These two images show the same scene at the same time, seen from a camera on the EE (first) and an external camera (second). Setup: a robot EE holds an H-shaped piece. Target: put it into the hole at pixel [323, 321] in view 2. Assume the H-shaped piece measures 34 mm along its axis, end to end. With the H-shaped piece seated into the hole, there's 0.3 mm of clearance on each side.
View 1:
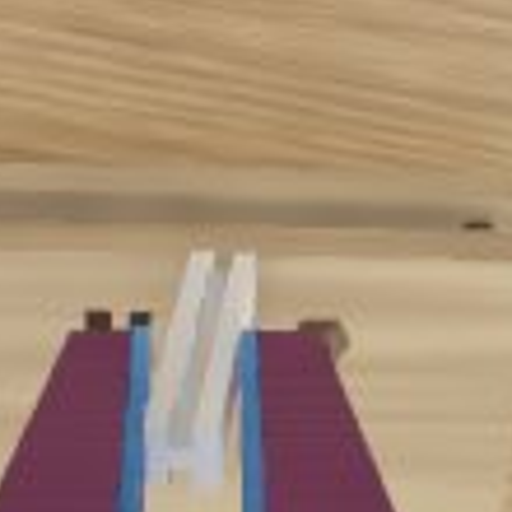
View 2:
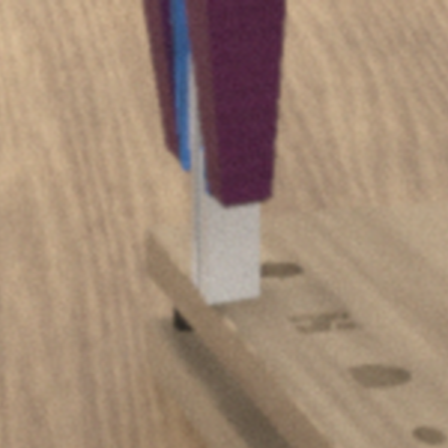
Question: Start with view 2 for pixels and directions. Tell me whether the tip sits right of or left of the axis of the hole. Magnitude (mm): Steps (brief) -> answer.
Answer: Tip at x=225, y=288, hole at x=323, y=321
Gap along the axis ≈ 1.9 mm
Pushed straight in, it lands at x=225, y=301
Its miss has a component of 98.0 px left
Scale that way ≈ 7.42 px/mm
Offset = 98.0 / 7.42 = 13.2 mm
Answer: left, 13.2 mm
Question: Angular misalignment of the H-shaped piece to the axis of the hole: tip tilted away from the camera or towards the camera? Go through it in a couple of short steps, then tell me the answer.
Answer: Tip at x=225, y=288
10 mm back along its center line: x=225, y=222
If it were straight, that would be at x=226, y=218
The difference has a component of 3.7 px towards the camera
At about 2.09 px/mm, that's 3.7 / 2.09 = 1.8 mm
Its tail end leans asin(1.8 / 10) = 10° that way, so its tip points away from the camera
Answer: away
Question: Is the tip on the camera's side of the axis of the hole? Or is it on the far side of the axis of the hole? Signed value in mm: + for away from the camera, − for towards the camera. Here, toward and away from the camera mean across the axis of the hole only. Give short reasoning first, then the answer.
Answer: View 2: tip at x=225, y=288, hole at x=323, y=321
View 1: tip at x=223, y=279, hole at x=118, y=338
Let g be the gap along the axis, d the offset away from view 2's camera, and s the offset to the right in view 2
s ≈ -13.2 mm
In view 2 it looks 4.5 mm out along the axis: 0.95 g + 0.3 d = 4.5
In view 1 it looks 12.1 mm across the axis (right is positive): 0.97 d - 0.26 s = 12.1
Solving: g = 1.9 mm, d = 8.9 mm
Answer: 8.9
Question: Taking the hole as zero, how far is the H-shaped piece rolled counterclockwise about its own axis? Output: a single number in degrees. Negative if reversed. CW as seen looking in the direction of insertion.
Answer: 3
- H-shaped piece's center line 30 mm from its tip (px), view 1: x=186, y=434
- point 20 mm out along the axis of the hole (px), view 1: x=115, y=448
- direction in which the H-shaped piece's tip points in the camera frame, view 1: [0.15, -0.46, 0.88]
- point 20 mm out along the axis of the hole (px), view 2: x=325, y=177
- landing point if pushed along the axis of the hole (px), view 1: x=222, y=270
